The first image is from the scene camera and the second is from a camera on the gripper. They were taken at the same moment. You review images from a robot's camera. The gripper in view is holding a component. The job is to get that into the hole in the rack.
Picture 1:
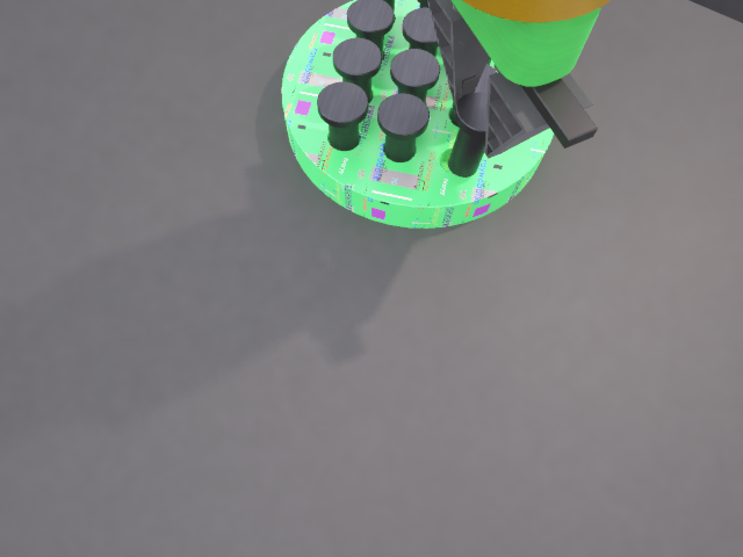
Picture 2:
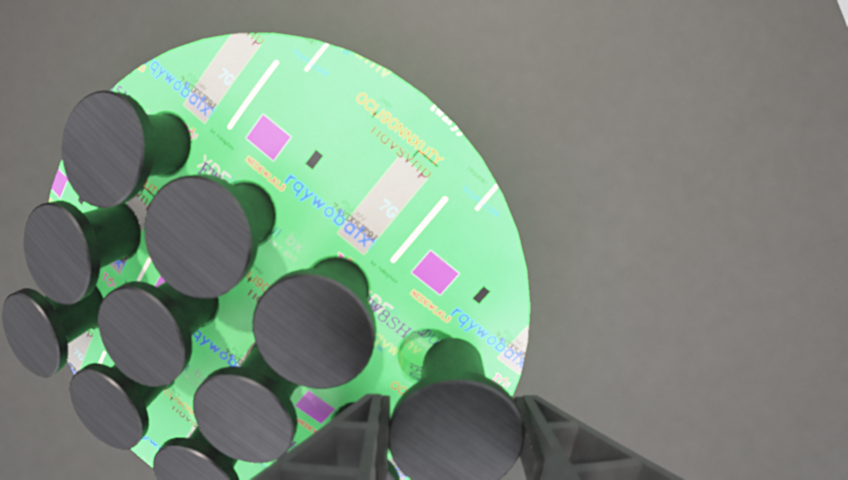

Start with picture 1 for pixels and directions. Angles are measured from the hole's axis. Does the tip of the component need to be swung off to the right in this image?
Yes.
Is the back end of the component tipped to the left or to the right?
right
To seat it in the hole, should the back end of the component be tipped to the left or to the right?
left
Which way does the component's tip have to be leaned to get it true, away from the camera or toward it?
Away
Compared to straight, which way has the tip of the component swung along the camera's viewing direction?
Toward the camera
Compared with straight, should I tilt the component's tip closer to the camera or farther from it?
Farther from the camera.
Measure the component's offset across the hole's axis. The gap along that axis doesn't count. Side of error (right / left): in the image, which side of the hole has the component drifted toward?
Right
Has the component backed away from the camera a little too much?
No
